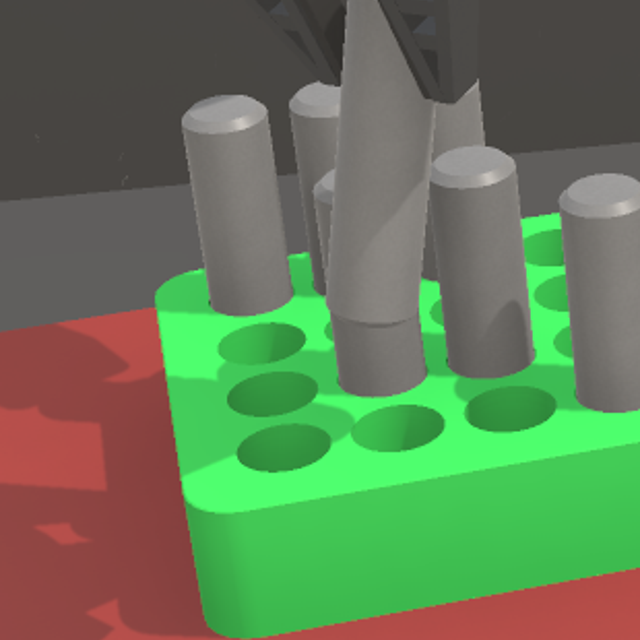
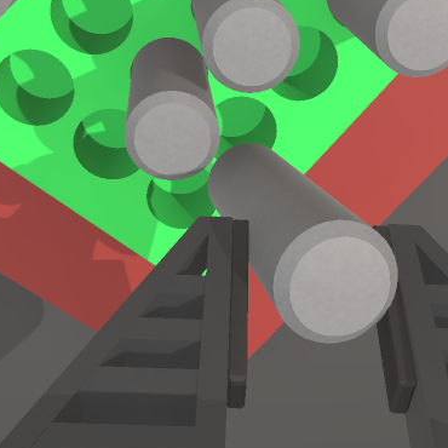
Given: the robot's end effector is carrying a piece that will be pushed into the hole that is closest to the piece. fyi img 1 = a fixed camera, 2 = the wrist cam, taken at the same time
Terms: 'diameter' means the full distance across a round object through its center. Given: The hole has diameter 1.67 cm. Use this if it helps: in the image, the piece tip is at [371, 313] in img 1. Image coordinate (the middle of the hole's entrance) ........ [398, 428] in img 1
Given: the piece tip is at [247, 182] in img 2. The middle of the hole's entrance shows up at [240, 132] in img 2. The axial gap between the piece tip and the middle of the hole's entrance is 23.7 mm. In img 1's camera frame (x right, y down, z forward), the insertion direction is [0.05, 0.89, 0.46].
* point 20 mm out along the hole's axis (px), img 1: [385, 329]
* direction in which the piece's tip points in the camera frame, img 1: [-0.12, 0.93, 0.36]
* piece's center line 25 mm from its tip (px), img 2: [275, 213]
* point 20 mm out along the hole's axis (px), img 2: [250, 165]
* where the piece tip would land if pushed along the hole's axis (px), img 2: [235, 140]
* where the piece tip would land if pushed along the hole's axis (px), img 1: [386, 431]
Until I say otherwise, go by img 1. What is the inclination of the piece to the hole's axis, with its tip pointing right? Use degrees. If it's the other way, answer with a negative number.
-11
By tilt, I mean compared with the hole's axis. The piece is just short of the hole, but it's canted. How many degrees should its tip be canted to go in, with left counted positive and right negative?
-11°
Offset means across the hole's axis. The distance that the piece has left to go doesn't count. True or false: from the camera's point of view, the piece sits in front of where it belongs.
True
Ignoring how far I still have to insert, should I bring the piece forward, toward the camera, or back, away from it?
I should bring it back.
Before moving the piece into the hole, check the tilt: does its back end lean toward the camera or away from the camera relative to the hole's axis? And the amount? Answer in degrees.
away, 4°
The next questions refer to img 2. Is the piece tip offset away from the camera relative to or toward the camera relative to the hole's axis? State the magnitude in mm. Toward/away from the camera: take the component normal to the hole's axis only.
away, 1.7 mm
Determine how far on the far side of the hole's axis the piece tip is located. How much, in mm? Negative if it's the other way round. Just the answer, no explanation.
+1.7
